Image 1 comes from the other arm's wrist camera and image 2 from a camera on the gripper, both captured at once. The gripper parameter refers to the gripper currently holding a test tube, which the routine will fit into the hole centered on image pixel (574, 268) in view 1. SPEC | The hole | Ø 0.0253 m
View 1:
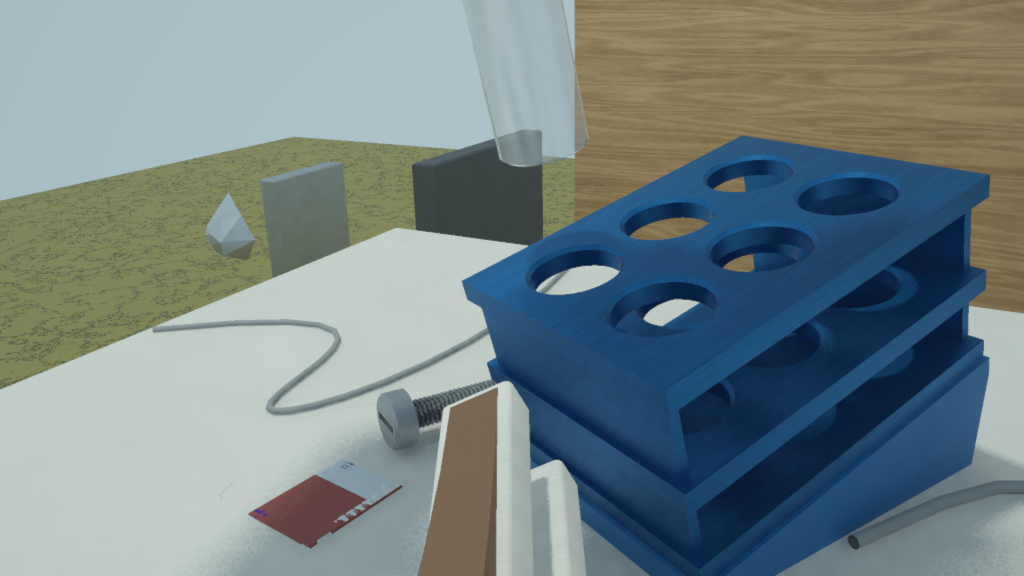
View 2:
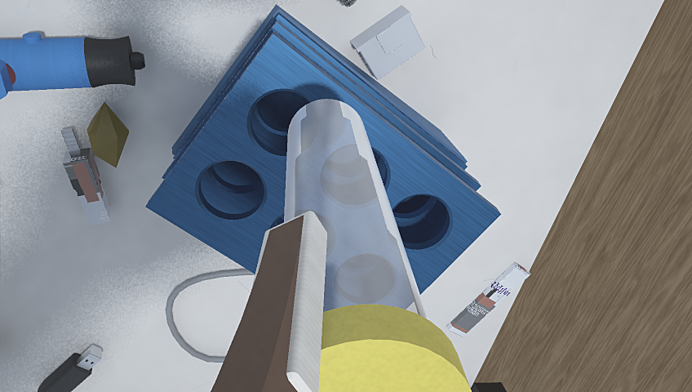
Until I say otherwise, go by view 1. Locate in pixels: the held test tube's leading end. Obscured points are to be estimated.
[544, 150]

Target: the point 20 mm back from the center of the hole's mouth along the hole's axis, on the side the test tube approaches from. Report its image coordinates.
[559, 201]

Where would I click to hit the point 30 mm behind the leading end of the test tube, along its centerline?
[520, 39]

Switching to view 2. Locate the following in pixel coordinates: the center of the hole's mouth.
[284, 125]

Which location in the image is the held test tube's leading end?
[326, 135]

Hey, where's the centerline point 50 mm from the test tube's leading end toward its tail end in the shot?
[336, 206]

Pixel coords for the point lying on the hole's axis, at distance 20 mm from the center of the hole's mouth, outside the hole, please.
[282, 143]

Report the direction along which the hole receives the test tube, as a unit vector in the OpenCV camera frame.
[-0.07, -0.42, 0.90]

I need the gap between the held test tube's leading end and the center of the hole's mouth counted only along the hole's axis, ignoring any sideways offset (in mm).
29.2 mm

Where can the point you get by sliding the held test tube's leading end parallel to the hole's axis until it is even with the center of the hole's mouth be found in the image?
[323, 109]

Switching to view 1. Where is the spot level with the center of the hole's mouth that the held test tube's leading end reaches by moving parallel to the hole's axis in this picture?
[566, 245]

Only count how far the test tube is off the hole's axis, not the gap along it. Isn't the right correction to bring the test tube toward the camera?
Yes

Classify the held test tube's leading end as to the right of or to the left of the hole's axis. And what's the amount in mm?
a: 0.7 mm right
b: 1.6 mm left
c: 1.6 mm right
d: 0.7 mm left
d

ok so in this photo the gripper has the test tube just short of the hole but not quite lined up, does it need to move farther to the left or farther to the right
farther to the right

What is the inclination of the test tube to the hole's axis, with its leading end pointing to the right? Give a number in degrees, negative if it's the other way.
-1

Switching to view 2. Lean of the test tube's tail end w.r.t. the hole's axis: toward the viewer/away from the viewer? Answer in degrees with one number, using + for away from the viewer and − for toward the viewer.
1
